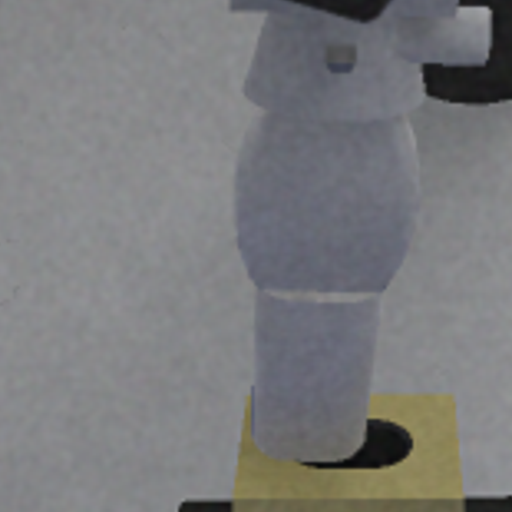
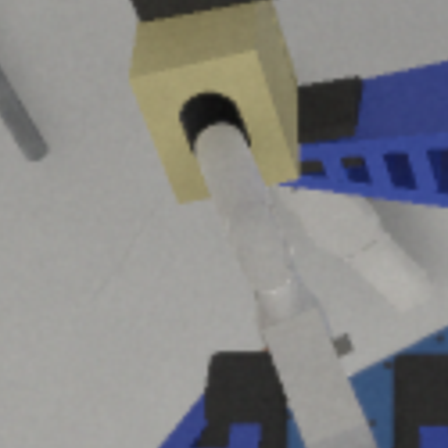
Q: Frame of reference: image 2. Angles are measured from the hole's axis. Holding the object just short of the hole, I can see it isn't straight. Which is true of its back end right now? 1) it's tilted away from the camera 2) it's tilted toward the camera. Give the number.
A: 2
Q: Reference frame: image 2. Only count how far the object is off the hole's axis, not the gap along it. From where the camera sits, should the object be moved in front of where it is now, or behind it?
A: in front
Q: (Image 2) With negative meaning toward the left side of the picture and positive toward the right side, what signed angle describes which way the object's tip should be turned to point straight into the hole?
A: +12°
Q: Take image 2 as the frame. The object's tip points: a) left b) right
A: a
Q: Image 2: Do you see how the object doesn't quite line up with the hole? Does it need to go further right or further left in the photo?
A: It needs to go further left.
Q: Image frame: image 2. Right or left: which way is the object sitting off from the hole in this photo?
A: right
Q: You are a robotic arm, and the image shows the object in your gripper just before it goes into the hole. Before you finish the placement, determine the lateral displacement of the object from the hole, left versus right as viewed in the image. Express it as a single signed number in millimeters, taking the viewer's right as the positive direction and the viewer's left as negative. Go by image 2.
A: +1.8 mm
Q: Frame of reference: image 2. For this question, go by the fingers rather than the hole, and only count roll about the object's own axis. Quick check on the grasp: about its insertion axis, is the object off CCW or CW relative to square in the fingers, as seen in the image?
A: CCW
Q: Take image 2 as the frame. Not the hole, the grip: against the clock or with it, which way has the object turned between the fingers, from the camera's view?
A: against
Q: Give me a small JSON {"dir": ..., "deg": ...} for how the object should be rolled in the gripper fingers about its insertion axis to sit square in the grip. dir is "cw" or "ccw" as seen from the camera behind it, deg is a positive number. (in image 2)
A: {"dir": "cw", "deg": 18}
